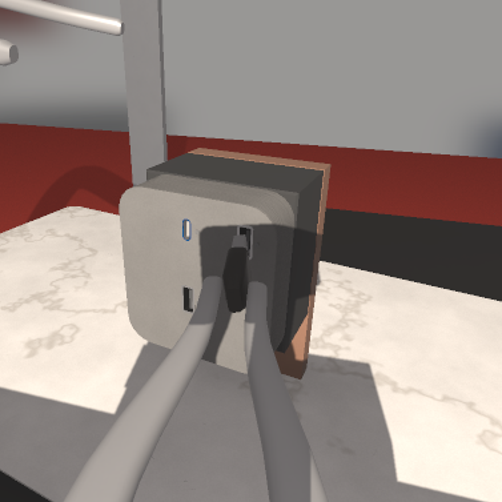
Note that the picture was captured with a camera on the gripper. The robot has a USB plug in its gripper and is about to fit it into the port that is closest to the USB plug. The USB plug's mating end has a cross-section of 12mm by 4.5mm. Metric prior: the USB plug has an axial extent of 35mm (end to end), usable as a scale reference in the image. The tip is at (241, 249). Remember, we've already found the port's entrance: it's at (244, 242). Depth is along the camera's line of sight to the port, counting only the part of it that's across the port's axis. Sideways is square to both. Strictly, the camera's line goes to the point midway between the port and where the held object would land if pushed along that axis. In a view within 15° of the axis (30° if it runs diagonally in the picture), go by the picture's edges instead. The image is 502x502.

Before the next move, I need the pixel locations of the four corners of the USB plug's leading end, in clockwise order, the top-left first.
(233, 235), (245, 234), (249, 262), (238, 263)
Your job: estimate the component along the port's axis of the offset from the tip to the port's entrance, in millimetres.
7 mm
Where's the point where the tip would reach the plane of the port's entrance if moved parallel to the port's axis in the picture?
(249, 242)
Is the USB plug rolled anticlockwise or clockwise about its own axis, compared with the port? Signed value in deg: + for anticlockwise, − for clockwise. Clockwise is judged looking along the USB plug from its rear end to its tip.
9
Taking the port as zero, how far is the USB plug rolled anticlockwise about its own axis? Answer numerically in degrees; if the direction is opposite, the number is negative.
9
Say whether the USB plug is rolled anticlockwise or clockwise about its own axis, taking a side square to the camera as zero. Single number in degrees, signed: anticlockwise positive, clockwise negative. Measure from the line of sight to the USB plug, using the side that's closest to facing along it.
15
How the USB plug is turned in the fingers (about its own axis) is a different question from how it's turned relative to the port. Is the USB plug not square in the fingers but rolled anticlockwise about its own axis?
Yes
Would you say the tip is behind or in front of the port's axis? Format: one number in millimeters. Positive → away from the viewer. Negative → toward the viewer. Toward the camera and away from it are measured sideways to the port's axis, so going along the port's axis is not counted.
-1
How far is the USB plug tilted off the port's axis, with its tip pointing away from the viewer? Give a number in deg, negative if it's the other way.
12
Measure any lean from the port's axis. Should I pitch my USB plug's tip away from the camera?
No.
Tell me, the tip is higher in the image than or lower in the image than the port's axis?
Lower
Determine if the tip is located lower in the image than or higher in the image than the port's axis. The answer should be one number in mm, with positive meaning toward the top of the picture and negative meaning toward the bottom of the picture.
-1
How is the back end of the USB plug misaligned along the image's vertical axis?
Tilted down
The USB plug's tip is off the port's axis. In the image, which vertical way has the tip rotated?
Up
